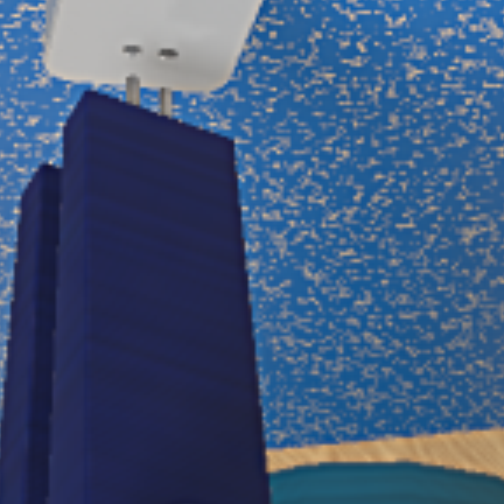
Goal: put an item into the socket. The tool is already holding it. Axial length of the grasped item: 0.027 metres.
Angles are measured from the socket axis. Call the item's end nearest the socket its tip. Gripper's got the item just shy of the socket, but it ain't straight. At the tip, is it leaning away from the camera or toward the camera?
Away
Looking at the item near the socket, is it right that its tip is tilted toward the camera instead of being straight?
No
